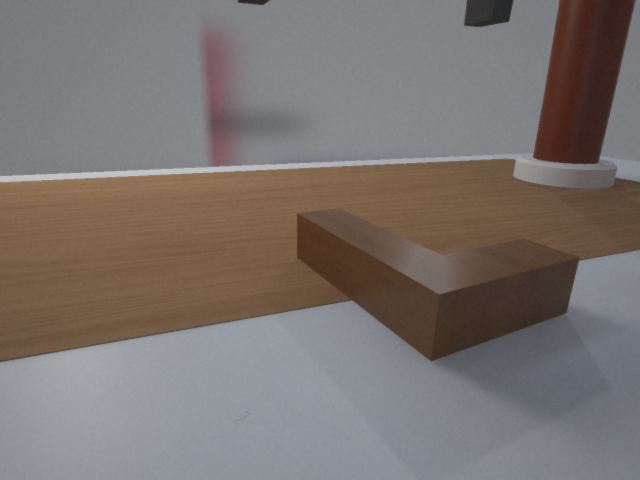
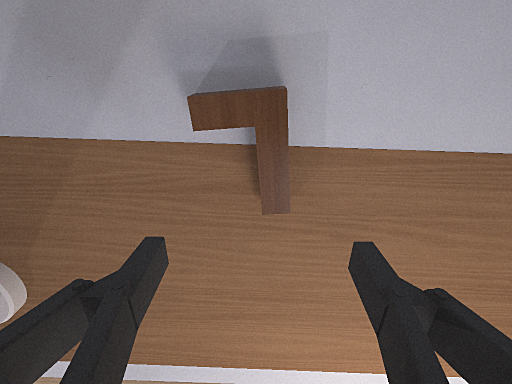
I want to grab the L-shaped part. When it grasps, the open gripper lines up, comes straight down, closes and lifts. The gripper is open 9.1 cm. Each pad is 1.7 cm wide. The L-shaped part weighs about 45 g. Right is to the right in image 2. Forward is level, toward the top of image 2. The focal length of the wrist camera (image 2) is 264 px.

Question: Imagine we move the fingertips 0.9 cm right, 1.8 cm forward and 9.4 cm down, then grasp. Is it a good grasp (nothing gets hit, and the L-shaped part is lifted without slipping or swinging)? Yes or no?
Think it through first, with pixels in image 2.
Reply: Open fingertips: (213, 156) and (329, 158)
Their height above the table: 1.3 cm
Way in: clear.
The fingers overlap it by 1.0 cm from their tips.
Width at the pads: 2.4 cm
Once gripped, the pads press on it head-on.
Weight: about 45 g
Center of mass: (258, 140), 1.7 cm horizontally from the middle of where it's gripped
The pads can hold that.
Answer: Yes

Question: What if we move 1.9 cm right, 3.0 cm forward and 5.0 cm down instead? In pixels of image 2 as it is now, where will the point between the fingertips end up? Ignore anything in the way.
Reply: (290, 162)

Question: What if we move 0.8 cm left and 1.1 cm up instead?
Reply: (239, 268)
